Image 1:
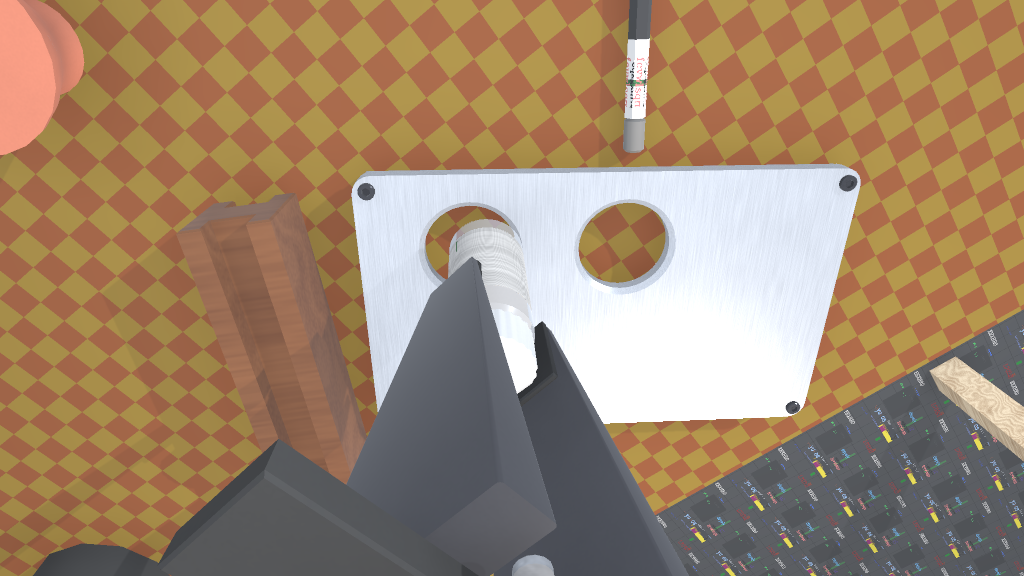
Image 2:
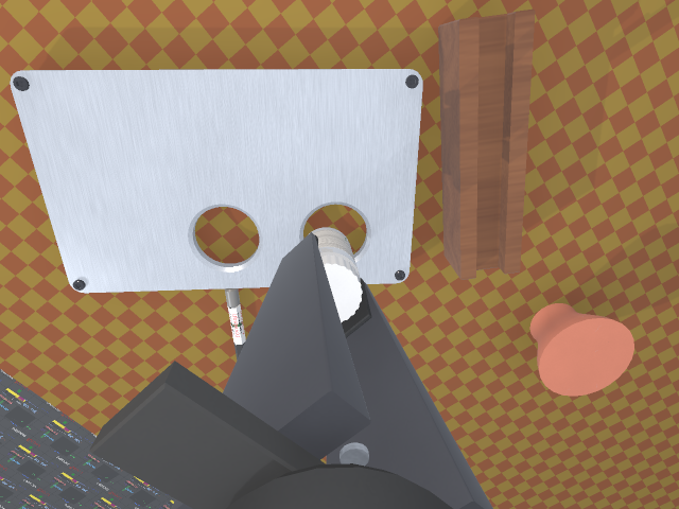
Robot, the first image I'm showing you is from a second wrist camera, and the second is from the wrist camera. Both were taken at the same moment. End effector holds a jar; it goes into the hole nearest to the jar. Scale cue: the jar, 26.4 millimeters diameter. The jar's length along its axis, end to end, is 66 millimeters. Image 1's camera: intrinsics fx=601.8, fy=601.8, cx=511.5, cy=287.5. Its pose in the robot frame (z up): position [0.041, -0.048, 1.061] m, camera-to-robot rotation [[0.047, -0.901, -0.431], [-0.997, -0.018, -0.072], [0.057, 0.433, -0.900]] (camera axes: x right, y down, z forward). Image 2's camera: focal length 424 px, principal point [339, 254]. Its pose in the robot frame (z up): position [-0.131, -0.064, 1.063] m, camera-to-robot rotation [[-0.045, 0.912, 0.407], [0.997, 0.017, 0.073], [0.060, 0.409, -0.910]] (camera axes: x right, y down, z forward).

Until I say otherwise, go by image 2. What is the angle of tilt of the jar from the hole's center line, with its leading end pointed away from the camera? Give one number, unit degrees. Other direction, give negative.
+9
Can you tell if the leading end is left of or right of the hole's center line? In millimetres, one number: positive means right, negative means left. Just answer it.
-6.0
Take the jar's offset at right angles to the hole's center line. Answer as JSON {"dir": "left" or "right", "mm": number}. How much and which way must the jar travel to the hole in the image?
{"dir": "right", "mm": 6.0}
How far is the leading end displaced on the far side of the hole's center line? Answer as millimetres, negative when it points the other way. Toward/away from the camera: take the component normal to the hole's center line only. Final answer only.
+4.2
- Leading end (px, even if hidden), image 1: [485, 248]
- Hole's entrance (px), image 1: [470, 252]
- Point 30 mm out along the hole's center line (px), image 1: [470, 286]
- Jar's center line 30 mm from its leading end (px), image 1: [488, 296]
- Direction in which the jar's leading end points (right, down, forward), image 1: [-0.06, -0.57, 0.82]
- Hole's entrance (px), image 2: [335, 236]
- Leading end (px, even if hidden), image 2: [325, 250]
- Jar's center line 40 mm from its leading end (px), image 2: [327, 274]
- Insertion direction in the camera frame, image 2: [-0.06, -0.41, 0.91]
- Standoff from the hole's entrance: 8.4 mm
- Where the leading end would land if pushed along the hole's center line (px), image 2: [325, 244]
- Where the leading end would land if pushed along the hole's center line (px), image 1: [485, 240]
